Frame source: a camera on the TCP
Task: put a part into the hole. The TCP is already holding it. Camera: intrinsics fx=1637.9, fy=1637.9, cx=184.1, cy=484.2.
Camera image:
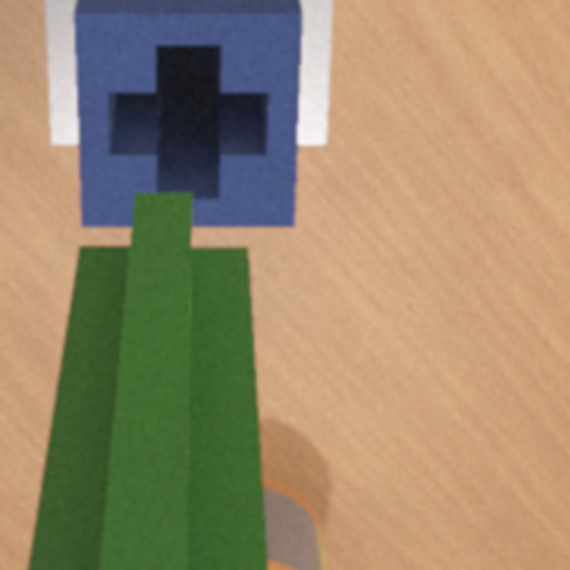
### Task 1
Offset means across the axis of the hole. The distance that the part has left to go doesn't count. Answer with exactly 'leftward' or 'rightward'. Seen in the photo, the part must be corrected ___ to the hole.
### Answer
rightward
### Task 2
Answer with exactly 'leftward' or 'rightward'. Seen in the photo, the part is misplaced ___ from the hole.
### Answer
leftward
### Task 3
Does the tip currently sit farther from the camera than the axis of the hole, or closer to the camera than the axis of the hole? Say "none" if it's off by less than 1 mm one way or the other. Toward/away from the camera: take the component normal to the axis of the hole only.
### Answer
farther
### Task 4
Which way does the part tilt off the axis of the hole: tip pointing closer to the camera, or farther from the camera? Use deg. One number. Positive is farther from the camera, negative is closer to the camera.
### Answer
0
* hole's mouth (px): (188, 124)
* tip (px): (164, 271)
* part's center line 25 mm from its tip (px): (158, 384)
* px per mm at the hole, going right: 8.0
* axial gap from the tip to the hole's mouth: 39 mm
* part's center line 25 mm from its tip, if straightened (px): (160, 385)
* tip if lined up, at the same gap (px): (187, 252)
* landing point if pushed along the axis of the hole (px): (168, 141)
